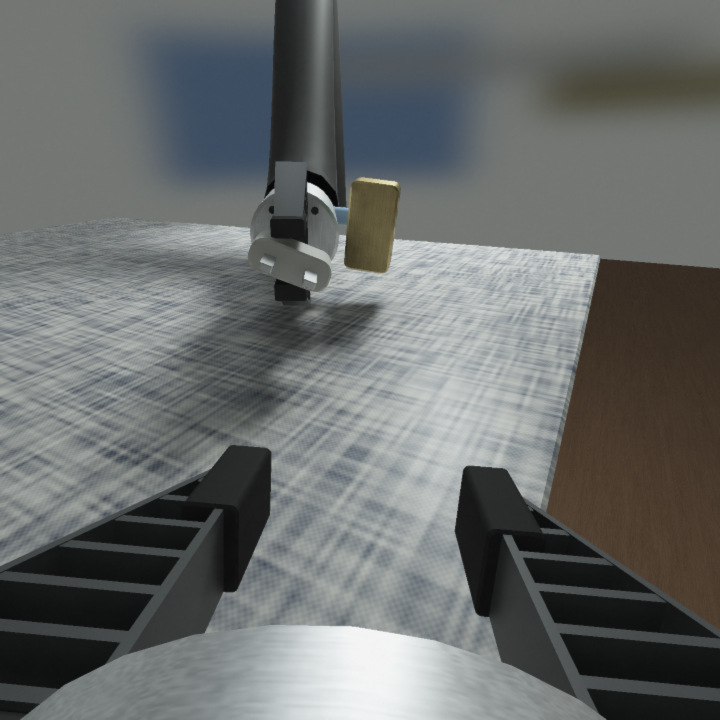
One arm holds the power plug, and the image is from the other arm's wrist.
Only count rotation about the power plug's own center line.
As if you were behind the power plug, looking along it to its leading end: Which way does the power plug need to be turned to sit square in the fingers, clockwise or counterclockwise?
Clockwise
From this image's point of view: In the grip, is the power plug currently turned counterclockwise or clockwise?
Clockwise
